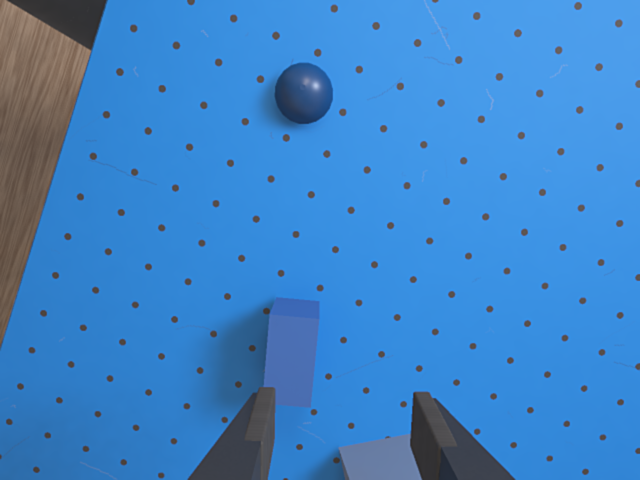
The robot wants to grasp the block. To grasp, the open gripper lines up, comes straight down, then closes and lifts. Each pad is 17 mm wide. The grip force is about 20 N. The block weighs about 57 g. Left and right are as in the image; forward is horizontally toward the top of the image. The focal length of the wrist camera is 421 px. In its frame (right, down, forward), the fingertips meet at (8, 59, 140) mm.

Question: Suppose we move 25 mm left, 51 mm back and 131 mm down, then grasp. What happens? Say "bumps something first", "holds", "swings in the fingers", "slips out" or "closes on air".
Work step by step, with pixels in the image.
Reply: Open fingertips: (259, 380) and (328, 382)
Their height above the table: 16 mm
Way in: clear.
The fingers overlap it by 24 mm from their tips.
Width at the pads: 28 mm
Once gripped, the pads press on it head-on.
Weight: about 57 g
Center of mass: (292, 349), 24 mm horizontally from the middle of where it's gripped
The pads can hold that.
Answer: holds
